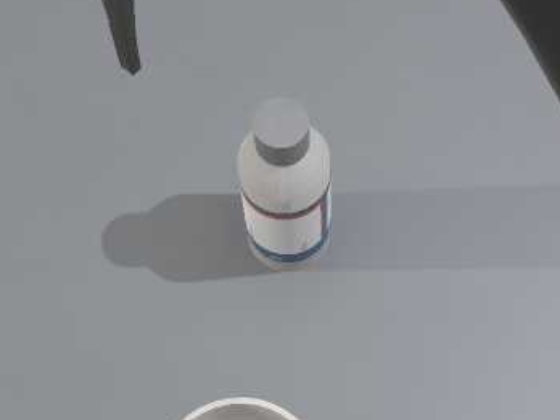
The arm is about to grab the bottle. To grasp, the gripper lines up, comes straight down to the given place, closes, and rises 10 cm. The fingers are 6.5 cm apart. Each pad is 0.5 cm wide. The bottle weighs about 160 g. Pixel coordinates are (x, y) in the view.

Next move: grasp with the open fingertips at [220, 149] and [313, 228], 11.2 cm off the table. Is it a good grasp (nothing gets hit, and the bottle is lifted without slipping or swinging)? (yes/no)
no
